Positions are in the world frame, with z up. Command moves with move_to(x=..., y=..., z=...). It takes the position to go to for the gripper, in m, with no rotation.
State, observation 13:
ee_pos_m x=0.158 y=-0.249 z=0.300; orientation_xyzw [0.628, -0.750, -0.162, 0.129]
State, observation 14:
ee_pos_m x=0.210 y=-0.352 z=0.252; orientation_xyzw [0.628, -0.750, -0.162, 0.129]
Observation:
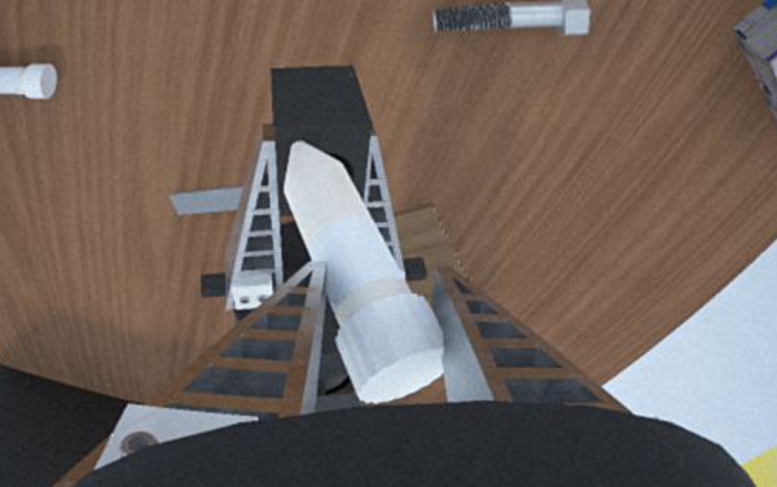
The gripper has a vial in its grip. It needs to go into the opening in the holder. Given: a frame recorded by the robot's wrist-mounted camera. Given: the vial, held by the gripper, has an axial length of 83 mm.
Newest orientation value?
[0.628, -0.750, -0.162, 0.129]

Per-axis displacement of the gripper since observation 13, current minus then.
x=0.052 y=-0.103 z=-0.048

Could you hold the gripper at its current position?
move_to(x=0.210, y=-0.352, z=0.252)
